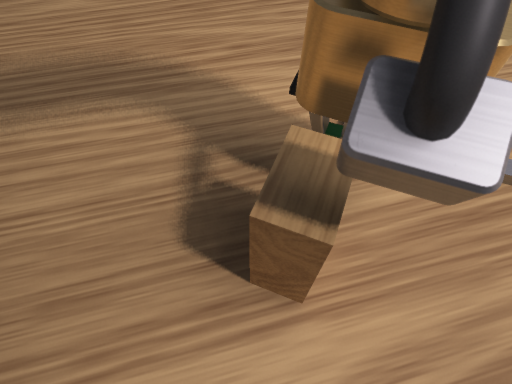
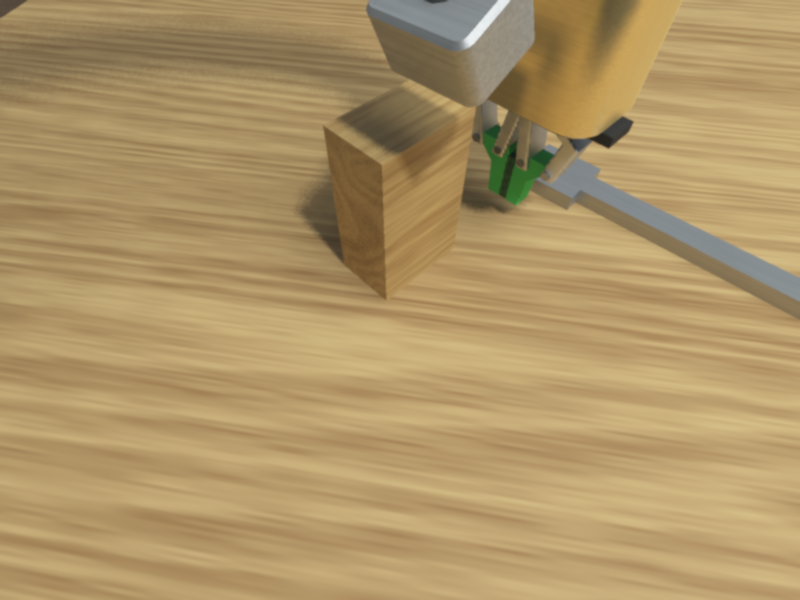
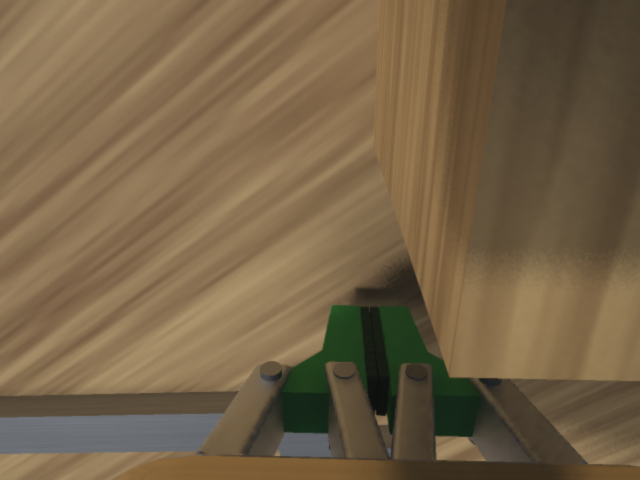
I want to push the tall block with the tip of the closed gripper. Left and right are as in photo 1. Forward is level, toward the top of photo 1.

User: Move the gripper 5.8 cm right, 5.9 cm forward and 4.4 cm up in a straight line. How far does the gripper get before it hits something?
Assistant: All the way
